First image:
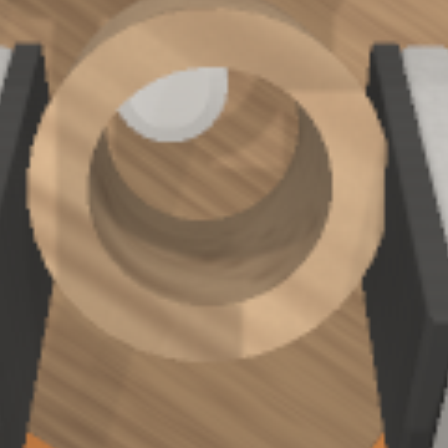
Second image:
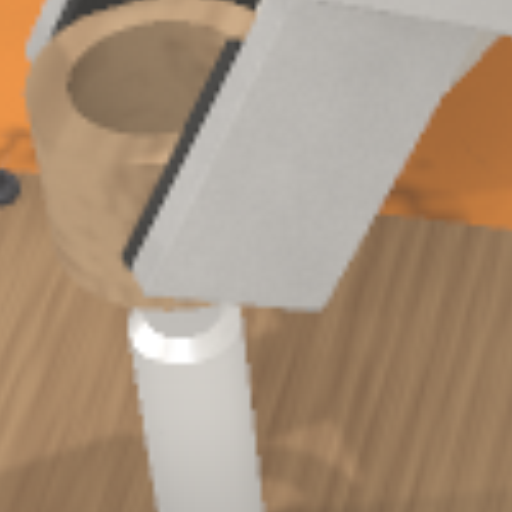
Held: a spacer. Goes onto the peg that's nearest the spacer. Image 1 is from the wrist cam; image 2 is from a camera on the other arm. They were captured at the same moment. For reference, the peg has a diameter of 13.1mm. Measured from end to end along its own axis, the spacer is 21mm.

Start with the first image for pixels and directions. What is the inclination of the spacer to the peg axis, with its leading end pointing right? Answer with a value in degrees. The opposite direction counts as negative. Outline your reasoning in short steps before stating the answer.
Leading end at [202, 126]
20 mm back along its center line: [210, 184]
If it were straight, that would be at [197, 184]
The difference has a component of 13.1 px right
At about 12.41 px/mm, that's 13.1 / 12.41 = 1.1 mm
Its back end leans asin(1.1 / 20) = 3° that way, so its leading end points left
Answer: -3
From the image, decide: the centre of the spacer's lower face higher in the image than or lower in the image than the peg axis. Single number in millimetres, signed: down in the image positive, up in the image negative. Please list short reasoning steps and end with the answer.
Leading end at [202, 126], peg at [168, 89]
Gap along the axis ≈ 9.3 mm
Pushed straight on, it lands at [204, 107]
Its miss has a component of 18.3 px down in the image
Scale that way ≈ 8.84 px/mm
Offset = 18.3 / 8.84 = 2.1 mm
Answer: 2.1
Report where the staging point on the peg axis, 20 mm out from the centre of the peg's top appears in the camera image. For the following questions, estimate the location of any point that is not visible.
[155, 132]
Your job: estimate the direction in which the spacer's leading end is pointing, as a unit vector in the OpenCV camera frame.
[-0.05, -0.10, 0.99]
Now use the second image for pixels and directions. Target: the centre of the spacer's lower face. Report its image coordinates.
[180, 223]
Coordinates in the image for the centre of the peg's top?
[183, 309]
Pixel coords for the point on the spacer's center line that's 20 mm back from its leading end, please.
[159, 83]
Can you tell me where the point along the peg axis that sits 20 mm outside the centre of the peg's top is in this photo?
[165, 182]
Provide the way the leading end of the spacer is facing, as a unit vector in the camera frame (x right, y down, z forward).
[0.12, 0.73, 0.67]
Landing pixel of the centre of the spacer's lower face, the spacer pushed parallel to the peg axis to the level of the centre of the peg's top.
[188, 281]
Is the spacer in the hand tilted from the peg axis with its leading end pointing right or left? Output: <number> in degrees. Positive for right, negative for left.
1
